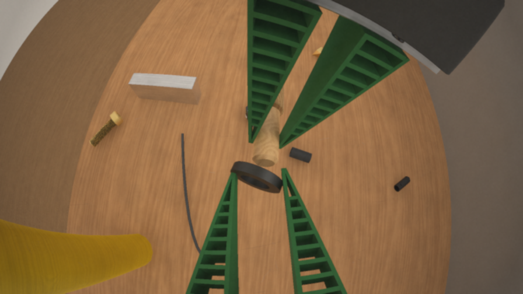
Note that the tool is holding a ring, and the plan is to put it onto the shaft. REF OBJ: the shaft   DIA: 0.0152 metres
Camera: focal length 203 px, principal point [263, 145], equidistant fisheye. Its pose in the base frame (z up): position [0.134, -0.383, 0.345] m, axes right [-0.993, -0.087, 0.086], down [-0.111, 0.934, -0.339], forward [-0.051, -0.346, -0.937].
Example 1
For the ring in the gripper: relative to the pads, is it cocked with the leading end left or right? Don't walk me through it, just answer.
Right
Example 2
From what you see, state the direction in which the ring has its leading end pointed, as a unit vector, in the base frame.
[-0.30, -0.95, -0.04]
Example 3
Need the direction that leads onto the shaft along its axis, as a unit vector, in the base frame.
[0.00, -0.99, -0.15]
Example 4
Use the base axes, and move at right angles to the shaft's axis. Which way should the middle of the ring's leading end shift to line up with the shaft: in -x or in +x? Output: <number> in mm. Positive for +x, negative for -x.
-3.1
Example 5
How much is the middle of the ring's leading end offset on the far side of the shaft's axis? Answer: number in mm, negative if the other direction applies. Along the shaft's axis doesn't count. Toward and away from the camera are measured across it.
+1.8
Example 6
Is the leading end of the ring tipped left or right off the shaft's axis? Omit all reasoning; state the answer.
Right
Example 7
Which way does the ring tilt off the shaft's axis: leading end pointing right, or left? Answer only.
Right
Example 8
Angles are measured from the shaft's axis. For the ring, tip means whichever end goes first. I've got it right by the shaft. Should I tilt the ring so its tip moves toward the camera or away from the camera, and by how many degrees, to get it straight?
Tip away from the camera, 5°
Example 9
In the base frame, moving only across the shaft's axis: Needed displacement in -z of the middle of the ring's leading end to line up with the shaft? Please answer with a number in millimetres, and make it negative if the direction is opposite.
-2.0
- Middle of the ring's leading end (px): [258, 173]
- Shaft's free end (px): [264, 163]
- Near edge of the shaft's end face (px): [265, 159]
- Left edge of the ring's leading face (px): [234, 164]
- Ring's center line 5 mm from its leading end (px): [255, 181]
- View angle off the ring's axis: 75 deg
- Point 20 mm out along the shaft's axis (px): [262, 196]
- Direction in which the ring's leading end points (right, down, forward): [0.37, -0.84, 0.38]
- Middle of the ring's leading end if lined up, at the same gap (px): [264, 173]
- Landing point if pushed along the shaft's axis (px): [259, 164]
